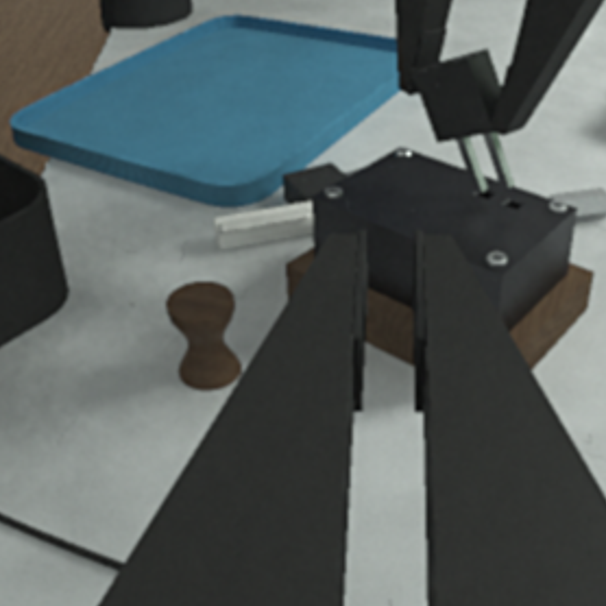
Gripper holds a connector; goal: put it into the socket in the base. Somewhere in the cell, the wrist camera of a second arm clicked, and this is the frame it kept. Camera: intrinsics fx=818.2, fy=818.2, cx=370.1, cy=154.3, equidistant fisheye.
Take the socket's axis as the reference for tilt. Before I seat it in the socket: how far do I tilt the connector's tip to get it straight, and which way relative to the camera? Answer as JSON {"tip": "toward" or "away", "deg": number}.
{"tip": "away", "deg": 12.5}
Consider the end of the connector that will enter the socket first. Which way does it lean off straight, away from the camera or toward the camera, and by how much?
Toward the camera, 12.5°
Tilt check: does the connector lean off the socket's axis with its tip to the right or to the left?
Right
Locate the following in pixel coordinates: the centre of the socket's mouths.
(499, 198)
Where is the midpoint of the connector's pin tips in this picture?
(494, 188)
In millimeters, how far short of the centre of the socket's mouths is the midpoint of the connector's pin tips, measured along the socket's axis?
6 mm
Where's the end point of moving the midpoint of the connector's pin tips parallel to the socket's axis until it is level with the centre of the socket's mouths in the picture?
(493, 202)
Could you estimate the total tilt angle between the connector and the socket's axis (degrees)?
26.2°
